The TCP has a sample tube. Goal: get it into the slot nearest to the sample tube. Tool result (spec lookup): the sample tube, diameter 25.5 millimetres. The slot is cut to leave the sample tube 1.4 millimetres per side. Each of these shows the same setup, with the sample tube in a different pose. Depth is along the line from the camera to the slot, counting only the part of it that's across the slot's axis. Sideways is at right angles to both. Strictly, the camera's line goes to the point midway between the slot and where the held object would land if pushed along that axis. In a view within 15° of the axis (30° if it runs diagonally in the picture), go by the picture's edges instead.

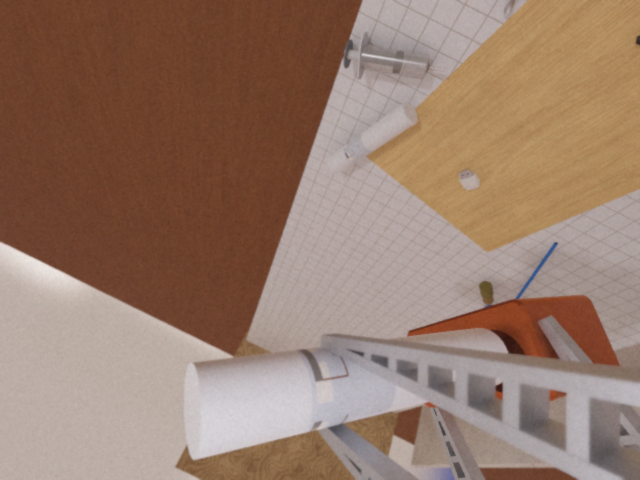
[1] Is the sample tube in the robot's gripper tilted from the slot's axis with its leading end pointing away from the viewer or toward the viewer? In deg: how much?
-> 0.0°

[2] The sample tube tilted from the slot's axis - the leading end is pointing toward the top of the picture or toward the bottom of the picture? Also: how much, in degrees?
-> 0.0°

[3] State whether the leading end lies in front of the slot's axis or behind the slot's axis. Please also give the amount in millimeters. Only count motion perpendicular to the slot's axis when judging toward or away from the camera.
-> behind, 1 mm
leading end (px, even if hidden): (485, 356)
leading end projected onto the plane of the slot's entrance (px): (494, 354)
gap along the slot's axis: 7 mm

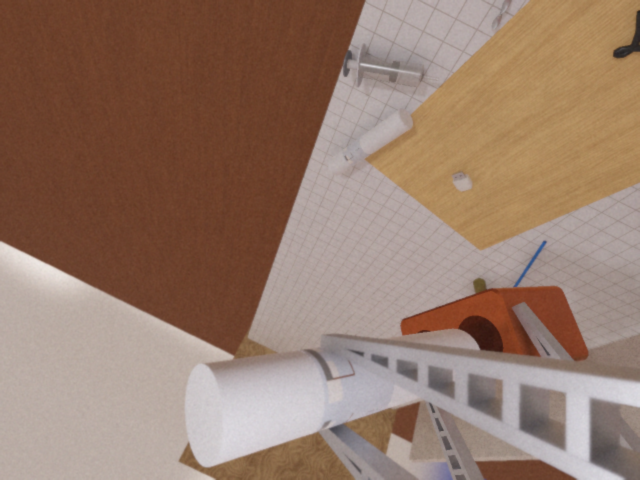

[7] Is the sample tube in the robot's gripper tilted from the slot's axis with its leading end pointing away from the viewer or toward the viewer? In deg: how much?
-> away, 10.1°

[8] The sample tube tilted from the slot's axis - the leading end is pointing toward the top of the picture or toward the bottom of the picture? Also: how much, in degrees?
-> up, 1.5°

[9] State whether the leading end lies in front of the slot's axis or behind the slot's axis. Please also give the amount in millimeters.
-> in front, 3 mm
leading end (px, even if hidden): (457, 355)
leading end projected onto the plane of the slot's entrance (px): (485, 350)
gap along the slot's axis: 21 mm

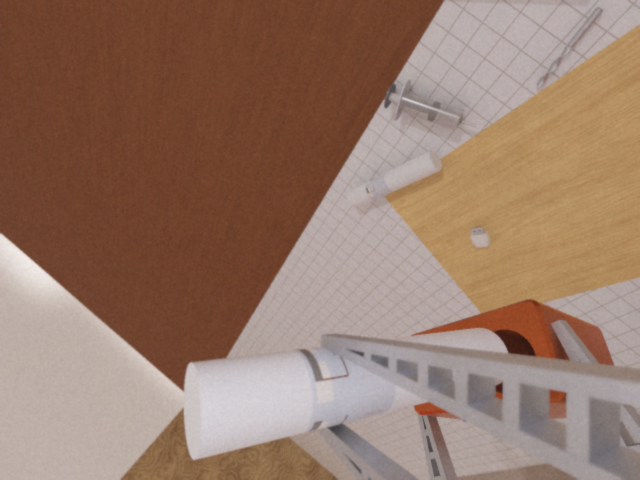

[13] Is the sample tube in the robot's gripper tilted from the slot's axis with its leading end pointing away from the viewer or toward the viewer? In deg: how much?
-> toward, 1.0°

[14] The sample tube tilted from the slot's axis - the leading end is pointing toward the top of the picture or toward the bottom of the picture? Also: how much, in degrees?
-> up, 15.6°

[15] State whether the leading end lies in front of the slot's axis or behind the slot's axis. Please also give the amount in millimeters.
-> behind, 6 mm
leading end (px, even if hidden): (485, 356)
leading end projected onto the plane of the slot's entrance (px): (492, 357)
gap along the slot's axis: 5 mm

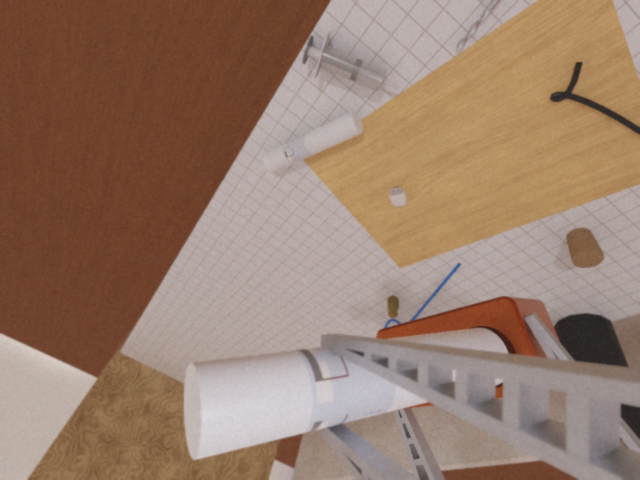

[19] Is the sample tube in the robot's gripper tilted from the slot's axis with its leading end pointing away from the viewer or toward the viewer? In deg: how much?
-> toward, 18.5°

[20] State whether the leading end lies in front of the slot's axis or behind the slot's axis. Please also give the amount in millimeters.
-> in front, 2 mm
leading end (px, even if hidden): (485, 356)
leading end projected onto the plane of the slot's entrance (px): (489, 355)
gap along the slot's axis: 5 mm

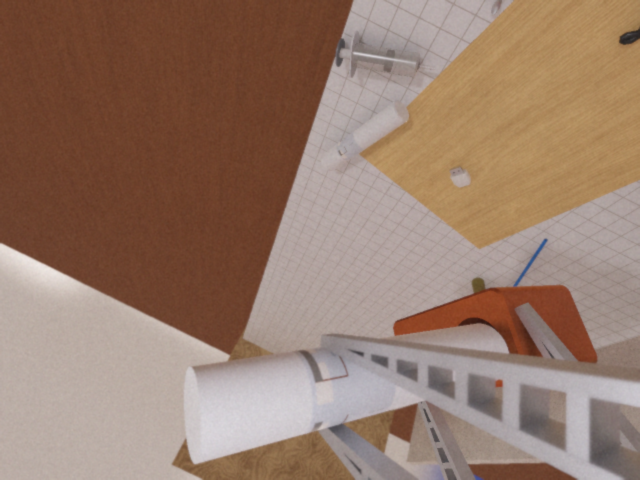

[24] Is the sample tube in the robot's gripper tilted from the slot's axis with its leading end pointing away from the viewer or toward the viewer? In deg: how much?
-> toward, 0.7°

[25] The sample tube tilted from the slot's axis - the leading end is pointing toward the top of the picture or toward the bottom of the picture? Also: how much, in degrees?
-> up, 1.2°

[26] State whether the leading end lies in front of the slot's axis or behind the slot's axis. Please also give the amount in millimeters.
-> in front, 7 mm
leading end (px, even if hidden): (484, 351)
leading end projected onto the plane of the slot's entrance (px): (490, 350)
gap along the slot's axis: 4 mm

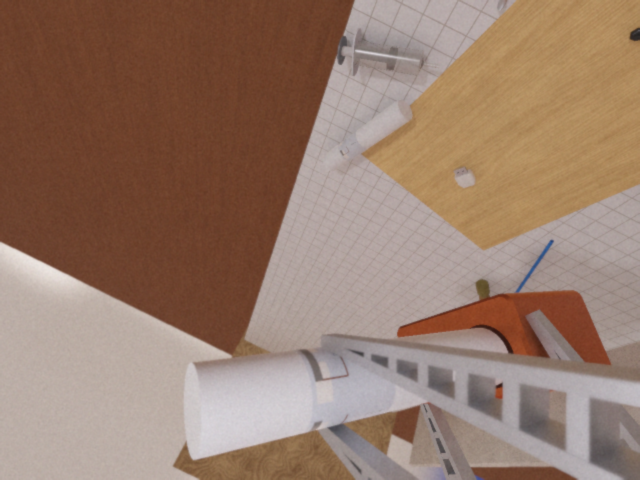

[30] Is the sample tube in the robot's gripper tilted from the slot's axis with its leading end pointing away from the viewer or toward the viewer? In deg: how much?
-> 0.0°

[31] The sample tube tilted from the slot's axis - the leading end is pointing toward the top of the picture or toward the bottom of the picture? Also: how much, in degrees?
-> 0.0°

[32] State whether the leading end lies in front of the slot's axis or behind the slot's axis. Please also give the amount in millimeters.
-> 0 mm
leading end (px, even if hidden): (485, 356)
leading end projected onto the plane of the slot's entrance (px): (486, 355)
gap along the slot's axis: 1 mm

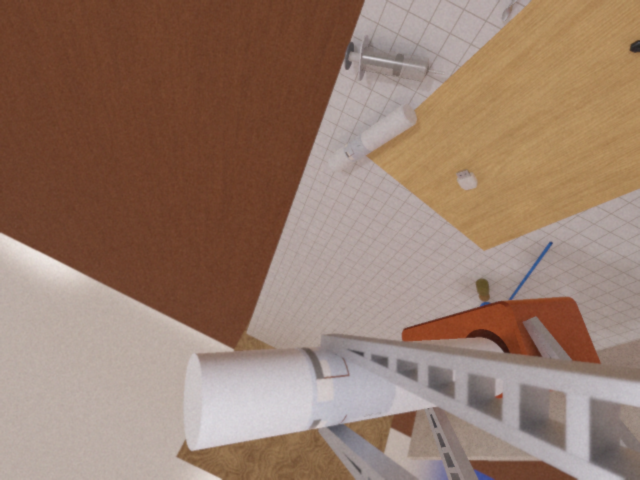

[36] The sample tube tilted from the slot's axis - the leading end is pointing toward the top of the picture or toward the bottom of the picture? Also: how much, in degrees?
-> down, 2.9°

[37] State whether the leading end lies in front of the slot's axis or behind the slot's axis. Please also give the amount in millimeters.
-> in front, 8 mm
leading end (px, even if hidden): (485, 366)
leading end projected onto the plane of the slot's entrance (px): (501, 362)
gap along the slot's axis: 12 mm
